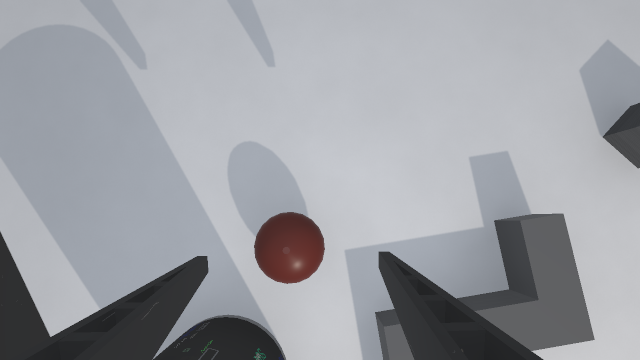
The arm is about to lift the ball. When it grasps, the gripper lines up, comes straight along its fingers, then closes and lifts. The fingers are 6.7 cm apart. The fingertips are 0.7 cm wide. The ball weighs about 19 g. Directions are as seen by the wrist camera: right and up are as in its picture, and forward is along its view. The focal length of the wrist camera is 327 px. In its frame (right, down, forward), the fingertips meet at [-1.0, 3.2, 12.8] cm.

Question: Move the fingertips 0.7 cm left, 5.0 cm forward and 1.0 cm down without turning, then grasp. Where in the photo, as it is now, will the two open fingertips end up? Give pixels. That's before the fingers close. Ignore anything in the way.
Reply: [226, 259] and [349, 256]

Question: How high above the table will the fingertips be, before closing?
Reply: 2.3 cm

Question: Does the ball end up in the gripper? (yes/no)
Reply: yes

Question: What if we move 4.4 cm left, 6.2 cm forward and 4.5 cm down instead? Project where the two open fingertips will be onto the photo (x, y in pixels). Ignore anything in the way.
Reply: [169, 313] and [284, 310]

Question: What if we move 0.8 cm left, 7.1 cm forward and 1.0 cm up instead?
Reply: [235, 216] and [345, 214]

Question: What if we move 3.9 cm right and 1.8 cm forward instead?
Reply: [308, 253] and [457, 249]

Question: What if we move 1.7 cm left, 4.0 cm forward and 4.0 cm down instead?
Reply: [201, 322] and [331, 318]

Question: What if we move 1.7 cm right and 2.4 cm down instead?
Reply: [252, 325] and [422, 321]

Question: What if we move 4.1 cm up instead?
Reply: [207, 158] and [378, 154]

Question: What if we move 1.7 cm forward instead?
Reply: [220, 254] and [371, 250]
